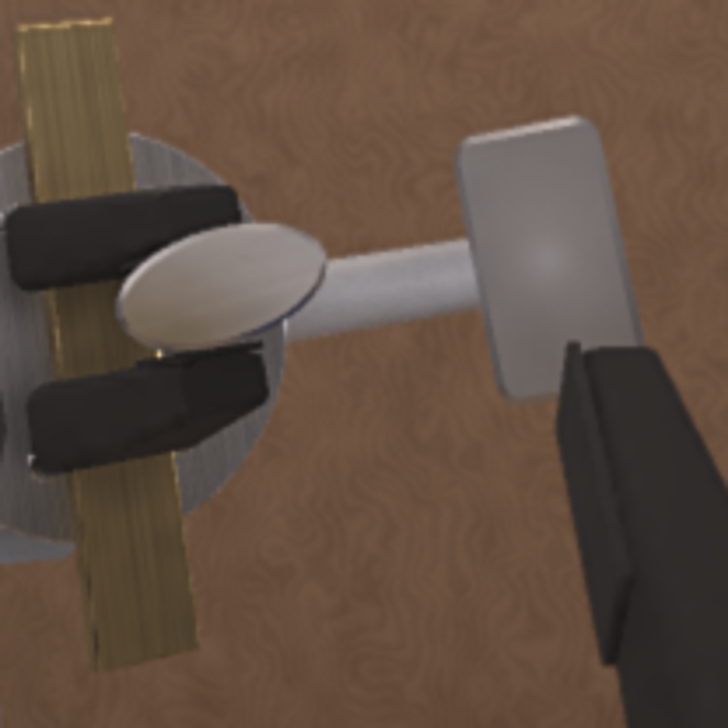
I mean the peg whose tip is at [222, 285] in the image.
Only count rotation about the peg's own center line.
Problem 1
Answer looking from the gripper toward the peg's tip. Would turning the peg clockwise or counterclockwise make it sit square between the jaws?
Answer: Counterclockwise

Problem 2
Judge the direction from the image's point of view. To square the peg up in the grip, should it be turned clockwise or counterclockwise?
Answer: Clockwise

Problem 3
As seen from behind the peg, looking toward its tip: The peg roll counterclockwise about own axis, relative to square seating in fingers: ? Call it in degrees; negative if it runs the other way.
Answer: -7
